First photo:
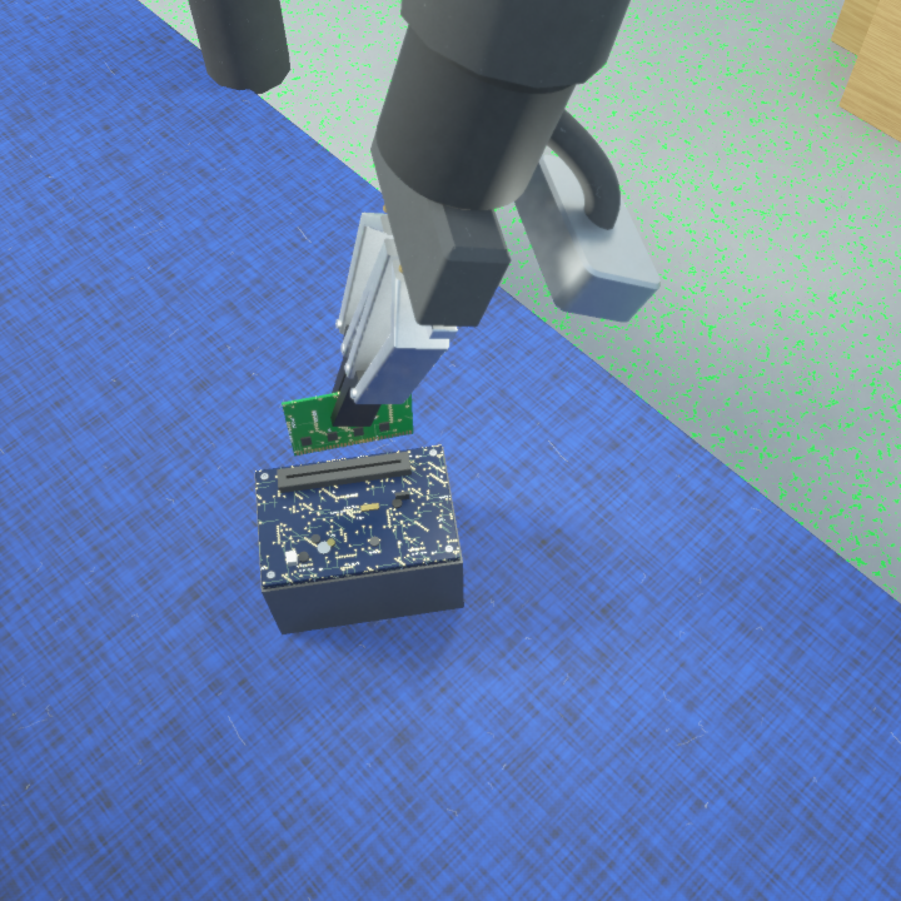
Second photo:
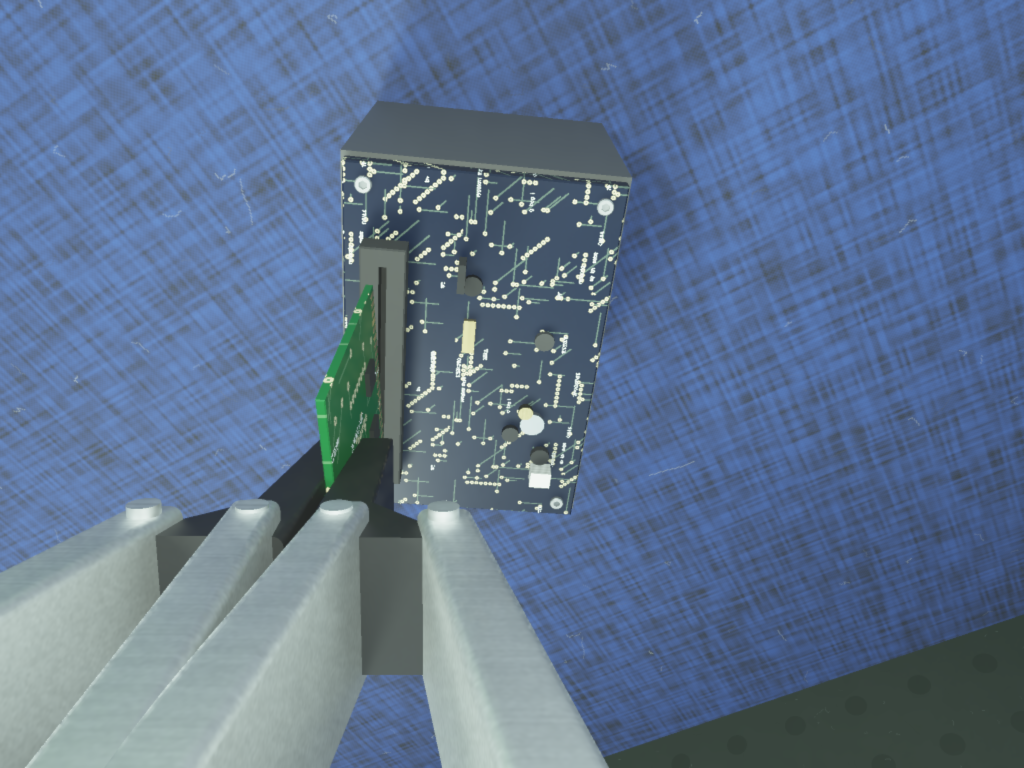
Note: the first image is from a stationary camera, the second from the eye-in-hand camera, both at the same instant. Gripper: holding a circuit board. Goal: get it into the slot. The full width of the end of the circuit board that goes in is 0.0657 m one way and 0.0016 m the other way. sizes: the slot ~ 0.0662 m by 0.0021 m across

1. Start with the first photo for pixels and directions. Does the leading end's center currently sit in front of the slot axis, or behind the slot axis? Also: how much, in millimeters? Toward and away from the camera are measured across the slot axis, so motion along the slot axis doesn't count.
In front, 4 mm
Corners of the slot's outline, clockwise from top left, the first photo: (287,475), (399,459), (400,462), (287,478)
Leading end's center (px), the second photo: (378,413)
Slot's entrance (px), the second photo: (381,376)
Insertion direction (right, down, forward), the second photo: [-0.01, -0.51, 0.86]
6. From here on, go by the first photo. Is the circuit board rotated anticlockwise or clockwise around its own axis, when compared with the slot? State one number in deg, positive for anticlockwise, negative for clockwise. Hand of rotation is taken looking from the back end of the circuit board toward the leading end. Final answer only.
+4
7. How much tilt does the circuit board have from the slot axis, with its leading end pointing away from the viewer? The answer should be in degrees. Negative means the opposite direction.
0
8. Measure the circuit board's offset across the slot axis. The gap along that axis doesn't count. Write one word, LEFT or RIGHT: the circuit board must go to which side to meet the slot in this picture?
LEFT
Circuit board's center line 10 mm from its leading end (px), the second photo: (372,435)
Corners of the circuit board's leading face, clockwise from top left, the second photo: (366,289), (373,289), (389,517), (383,517)
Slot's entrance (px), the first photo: (343,469)
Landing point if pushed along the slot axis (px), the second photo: (394,350)
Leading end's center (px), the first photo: (354,443)
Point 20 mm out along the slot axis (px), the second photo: (370,415)
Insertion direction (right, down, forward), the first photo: [0.02, 0.51, 0.86]
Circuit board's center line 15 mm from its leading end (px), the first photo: (352,429)
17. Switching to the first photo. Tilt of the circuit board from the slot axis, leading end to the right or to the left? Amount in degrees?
Left, 2°
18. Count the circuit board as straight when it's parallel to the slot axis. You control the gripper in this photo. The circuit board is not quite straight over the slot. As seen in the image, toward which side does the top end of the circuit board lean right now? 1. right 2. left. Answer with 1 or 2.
1
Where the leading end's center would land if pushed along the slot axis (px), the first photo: (359,472)
